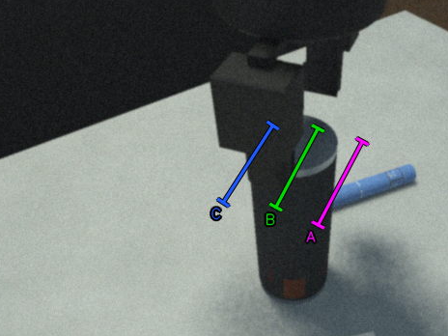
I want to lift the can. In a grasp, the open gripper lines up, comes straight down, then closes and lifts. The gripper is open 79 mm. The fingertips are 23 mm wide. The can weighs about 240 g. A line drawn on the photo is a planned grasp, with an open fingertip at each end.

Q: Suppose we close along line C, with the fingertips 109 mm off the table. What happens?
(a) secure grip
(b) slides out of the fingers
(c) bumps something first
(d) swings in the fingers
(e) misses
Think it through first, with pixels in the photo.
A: Open fingertips: (223, 202) and (272, 125)
Way in: clear.
The fingers overlap it by 25 mm from their tips.
They meet a corner or a slope.
That's too steep for friction to hold.
Answer: b
